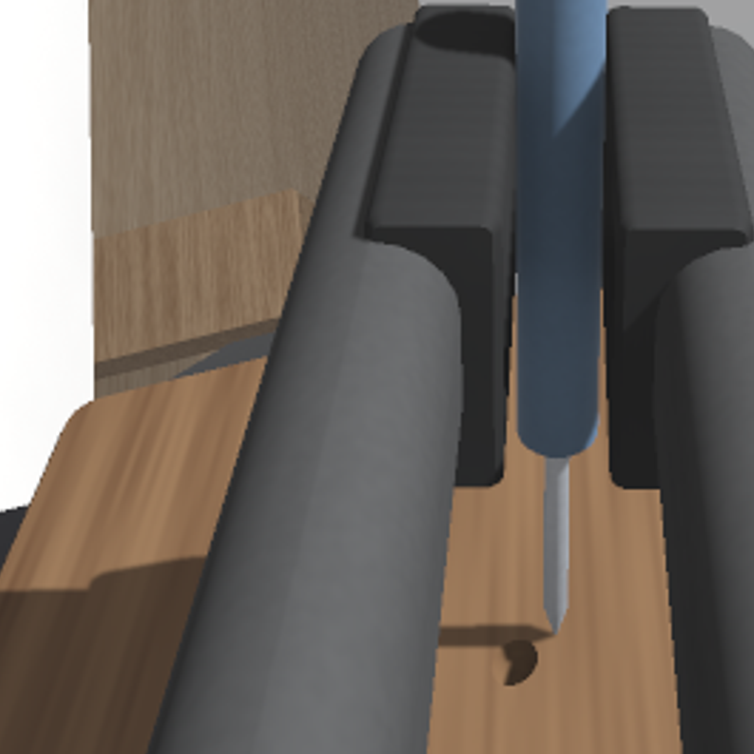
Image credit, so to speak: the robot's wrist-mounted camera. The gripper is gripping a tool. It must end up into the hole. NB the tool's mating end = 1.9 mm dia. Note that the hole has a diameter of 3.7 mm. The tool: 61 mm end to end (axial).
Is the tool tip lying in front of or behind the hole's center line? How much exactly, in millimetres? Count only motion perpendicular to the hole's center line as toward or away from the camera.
behind, 0.4 mm
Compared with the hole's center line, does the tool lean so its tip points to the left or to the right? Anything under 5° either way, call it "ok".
left
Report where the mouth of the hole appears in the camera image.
(514, 662)
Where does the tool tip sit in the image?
(555, 633)
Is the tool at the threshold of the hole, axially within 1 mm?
yes
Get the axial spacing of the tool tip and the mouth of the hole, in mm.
0.2 mm
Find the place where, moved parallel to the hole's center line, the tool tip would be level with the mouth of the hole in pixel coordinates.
(556, 634)
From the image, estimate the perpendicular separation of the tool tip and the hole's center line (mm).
3.6 mm
